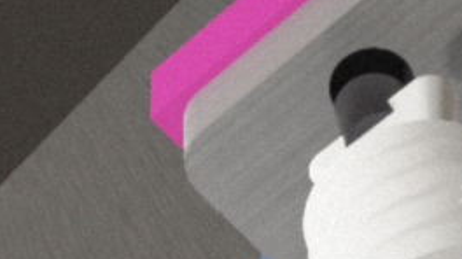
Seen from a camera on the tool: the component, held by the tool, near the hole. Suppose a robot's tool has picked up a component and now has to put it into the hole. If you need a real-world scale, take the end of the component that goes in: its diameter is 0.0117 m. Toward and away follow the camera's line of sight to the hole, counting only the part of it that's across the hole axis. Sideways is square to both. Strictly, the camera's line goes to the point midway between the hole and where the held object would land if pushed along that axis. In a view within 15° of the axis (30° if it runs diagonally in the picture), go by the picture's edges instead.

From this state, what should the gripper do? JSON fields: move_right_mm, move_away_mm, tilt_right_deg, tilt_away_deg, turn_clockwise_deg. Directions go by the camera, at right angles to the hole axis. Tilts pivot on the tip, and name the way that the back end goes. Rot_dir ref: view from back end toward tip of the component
{"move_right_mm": 0.9, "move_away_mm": 2.1, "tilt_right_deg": 0, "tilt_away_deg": -3, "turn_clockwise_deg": 0}
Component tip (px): [372, 105]
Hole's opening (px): [371, 86]
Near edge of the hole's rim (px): [359, 50]
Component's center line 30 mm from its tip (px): [412, 223]
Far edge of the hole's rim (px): [384, 121]
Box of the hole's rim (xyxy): [330, 48, 414, 123]
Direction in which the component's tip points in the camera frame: [0.04, -0.34, 0.94]
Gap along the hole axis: 9.8 mm
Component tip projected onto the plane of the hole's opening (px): [362, 77]
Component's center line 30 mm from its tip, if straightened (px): [409, 213]
